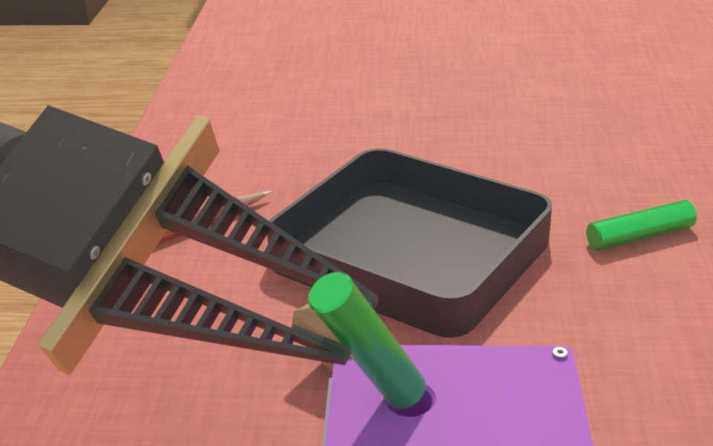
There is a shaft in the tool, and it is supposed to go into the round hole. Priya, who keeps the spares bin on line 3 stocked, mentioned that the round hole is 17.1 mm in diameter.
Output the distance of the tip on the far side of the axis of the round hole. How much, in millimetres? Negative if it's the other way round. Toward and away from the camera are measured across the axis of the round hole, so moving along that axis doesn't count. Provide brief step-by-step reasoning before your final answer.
Tip at [406, 390], round hole at [409, 398]
Gap along the axis ≈ 3.5 mm
Pushed straight in, it lands at [406, 397]
Its miss has a component of 0.9 px further from the camera
Scale that way ≈ 1.86 px/mm
Offset = 0.9 / 1.86 = 0.5 mm
Answer: 0.5
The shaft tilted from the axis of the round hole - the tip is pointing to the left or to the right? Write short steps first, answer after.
Tip at [406, 390]
50 mm back along its center line: [346, 313]
If it were straight, that would be at [406, 280]
The difference has a component of 58.8 px to the left
At about 2.95 px/mm, that's 58.8 / 2.95 = 19.9 mm
Its top leans asin(19.9 / 50) = 23° that way, so its tip points to the right
Answer: right
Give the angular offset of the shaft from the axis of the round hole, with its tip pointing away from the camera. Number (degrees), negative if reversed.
14
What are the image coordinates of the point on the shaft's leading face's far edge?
[404, 374]
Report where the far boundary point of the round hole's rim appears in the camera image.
[409, 382]
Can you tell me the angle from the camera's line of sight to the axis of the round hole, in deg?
47
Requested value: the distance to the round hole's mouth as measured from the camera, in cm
37.1 cm
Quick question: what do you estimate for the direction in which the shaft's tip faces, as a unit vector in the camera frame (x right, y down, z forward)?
[0.44, 0.62, 0.65]
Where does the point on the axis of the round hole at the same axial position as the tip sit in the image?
[409, 391]
